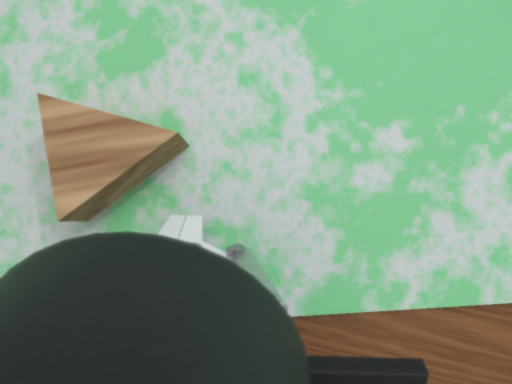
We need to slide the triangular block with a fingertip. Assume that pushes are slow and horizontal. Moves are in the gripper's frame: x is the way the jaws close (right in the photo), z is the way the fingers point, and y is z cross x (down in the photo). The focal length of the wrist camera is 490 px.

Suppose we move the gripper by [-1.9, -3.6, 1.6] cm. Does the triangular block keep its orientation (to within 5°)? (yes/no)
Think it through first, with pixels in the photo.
The push goes from [186, 239] to [140, 132].
In the photo, it goes mostly up.
The center of mass is at [104, 154]. Projected to the push's height, it's at [112, 157].
The push's line passes right of the center of mass.
Pushing up, right of the center of mass, turns it counterclockwise.
Answer: no

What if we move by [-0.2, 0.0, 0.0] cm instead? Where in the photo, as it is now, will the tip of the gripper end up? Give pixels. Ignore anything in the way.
[180, 239]
